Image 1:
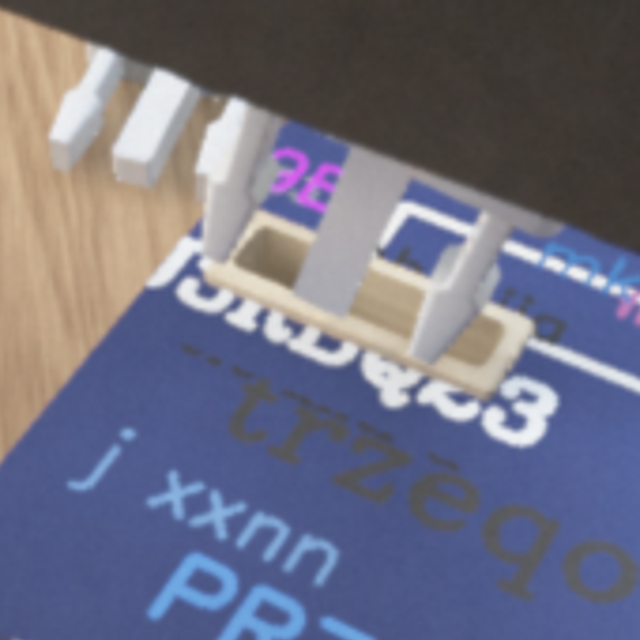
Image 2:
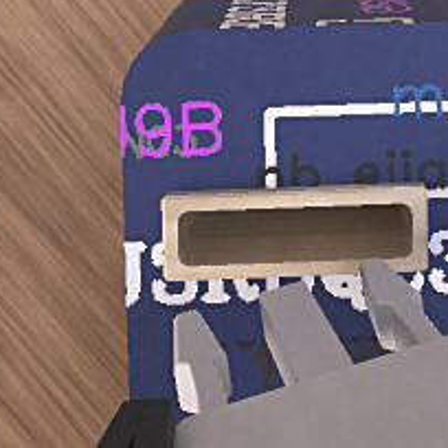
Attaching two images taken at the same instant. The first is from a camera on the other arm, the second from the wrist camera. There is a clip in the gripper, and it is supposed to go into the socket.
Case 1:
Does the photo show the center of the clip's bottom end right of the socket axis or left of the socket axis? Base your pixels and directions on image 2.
left
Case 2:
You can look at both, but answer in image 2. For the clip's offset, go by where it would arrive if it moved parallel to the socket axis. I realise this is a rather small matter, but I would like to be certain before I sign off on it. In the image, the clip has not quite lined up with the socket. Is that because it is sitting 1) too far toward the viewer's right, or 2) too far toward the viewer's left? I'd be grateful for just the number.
2
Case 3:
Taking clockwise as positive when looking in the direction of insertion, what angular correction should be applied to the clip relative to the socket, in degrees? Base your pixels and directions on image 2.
8°
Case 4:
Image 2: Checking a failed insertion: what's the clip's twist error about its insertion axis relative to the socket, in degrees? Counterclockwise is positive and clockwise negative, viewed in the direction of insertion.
8°
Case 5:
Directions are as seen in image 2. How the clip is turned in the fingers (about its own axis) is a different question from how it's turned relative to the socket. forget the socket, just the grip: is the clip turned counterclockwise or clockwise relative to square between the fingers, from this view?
counterclockwise
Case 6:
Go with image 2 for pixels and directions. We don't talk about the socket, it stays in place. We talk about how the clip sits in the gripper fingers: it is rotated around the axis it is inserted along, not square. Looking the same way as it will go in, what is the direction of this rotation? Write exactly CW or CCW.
CCW
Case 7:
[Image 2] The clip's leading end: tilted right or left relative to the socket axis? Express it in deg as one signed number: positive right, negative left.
-14
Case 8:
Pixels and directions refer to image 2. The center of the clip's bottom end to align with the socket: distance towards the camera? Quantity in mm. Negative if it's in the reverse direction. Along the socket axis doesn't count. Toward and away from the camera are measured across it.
+7
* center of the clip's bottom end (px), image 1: [326, 289]
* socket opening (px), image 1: [367, 294]
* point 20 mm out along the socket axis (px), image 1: [382, 147]
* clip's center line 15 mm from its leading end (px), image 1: [368, 194]
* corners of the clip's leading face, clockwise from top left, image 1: [222, 213], [452, 323], [433, 367], [199, 254]
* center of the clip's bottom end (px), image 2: [284, 308]
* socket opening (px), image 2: [295, 234]
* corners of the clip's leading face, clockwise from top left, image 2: [174, 315], [380, 256], [387, 302], [182, 363]
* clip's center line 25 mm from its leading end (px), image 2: [341, 419]
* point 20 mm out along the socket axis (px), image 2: [294, 304]
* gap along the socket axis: 6 mm
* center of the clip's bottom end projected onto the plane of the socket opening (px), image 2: [284, 287]
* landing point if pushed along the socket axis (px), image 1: [323, 329]
